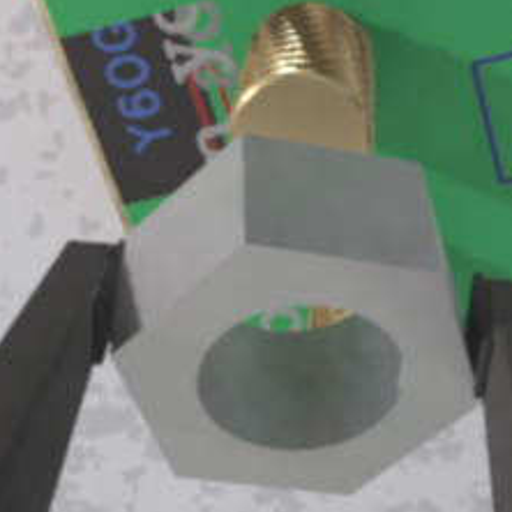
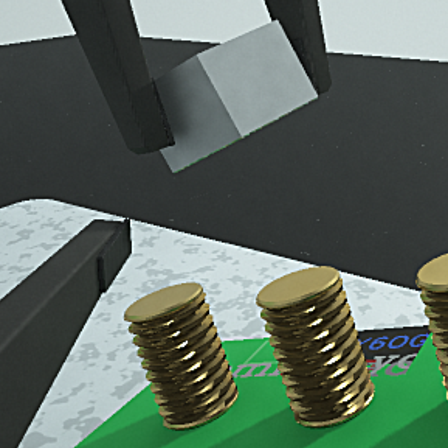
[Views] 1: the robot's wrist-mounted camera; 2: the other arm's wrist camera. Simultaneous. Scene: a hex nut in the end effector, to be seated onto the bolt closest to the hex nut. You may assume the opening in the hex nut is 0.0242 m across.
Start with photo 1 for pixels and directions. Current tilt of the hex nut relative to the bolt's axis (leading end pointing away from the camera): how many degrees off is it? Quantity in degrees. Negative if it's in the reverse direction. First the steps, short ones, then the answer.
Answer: Leading end at x=293, y=264
20 mm back along its center line: x=301, y=378
If it were straight, that would be at x=284, y=353
The difference has a component of 26.4 px away from the camera
At about 7.2 px/mm, that's 26.4 / 7.2 = 3.7 mm
Its back end leans asin(3.7 / 20) = 11° that way, so its leading end points towards the camera
So: -11
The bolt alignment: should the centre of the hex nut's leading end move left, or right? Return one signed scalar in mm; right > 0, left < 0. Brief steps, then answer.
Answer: Leading end at x=293, y=264, bolt at x=299, y=139
Gap along the axis ≈ 41.9 mm
Pushed straight on, it lands at x=307, y=131
Its miss has a component of 7.0 px right
Scale that way ≈ 6.21 px/mm
Offset = 7.0 / 6.21 = 1.1 mm
So: -1.1
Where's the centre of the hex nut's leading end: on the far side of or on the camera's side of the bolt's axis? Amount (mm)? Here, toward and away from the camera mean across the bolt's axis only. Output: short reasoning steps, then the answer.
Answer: Photo 1: leading end at x=293, y=264, bolt at x=299, y=139
Photo 2: leading end at x=250, y=133, bolt at x=297, y=283
Let g be the gap along the axis, d the offset away from photo 1's camera, and s the offset to the right in photo 1
s ≈ 1.1 mm
In photo 1 it looks 16.1 mm out along the axis: 0.42 g + 0.91 d - 0.01 s = 16.1
In photo 2 it looks 39.3 mm out along the axis: 0.95 g + 0.26 d - 0.17 s = 39.3
Solving: g = 42.0 mm, d = -1.7 mm
So: Camera's side, 1.7 mm
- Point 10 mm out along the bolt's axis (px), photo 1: x=296, y=166
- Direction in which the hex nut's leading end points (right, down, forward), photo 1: [-0.09, -0.59, 0.80]
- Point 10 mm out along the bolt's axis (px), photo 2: x=286, y=248
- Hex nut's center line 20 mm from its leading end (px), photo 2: x=210, y=61
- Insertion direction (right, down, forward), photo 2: [0.26, 0.94, 0.20]
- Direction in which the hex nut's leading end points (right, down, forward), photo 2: [0.46, 0.88, 0.15]
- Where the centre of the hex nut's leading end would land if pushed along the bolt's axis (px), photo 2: x=297, y=285
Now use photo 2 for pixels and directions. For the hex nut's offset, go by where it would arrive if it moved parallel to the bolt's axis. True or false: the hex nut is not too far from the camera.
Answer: True
